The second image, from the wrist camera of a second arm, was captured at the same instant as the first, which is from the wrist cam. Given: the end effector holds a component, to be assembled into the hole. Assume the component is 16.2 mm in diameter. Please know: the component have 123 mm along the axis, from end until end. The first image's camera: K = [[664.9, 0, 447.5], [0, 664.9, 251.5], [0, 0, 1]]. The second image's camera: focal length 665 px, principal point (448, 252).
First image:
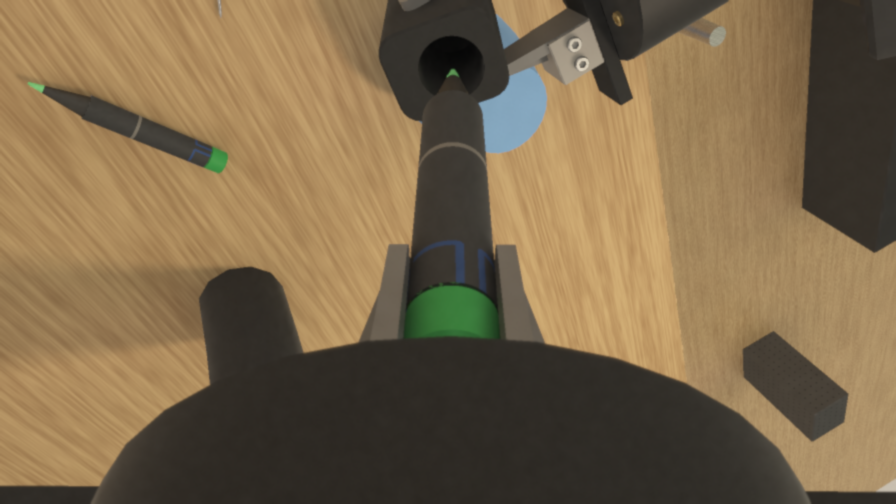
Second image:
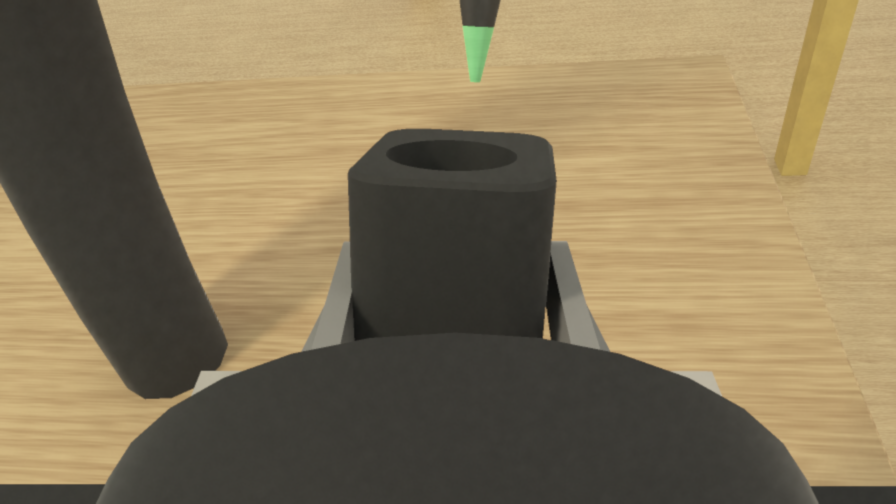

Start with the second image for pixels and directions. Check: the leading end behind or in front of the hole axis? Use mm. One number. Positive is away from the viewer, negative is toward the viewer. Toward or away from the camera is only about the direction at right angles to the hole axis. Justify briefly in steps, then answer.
The second image: leading end at (475, 81), hole at (451, 154)
The first image: leading end at (453, 71), hole at (451, 68)
Let g be the gap along the axis, d the offset away from the second image's camera, and s the offset to the right in the second image
s ≈ 3.4 mm
In the second image it looks 11.2 mm out along the axis: 0.97 g + 0.23 d = 11.2
In the first image it looks 0.4 mm across the axis (right is positive): -0.93 d - 0.38 s = 0.4
Solving: g = 12.0 mm, d = -1.8 mm
Final answer: -1.8
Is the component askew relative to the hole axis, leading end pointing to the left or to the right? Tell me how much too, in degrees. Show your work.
Leading end at (475, 81)
10 mm back along its center line: (479, 13)
If it were straight, that would be at (477, 13)
The difference has a component of 1.2 px to the right
At about 6.66 px/mm, that's 1.2 / 6.66 = 0.2 mm
Its back end leans asin(0.2 / 10) = 1° that way, so its leading end points to the left
Final answer: left, 1 deg
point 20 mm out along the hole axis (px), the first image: (452, 94)
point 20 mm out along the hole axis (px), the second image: (455, 26)
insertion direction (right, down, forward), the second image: [-0.02, 0.93, 0.37]
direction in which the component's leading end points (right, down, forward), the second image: [-0.04, 0.93, 0.35]
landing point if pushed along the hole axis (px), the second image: (472, 157)
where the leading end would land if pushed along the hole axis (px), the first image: (452, 57)
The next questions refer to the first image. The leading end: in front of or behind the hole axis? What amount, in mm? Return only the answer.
in front, 3.8 mm
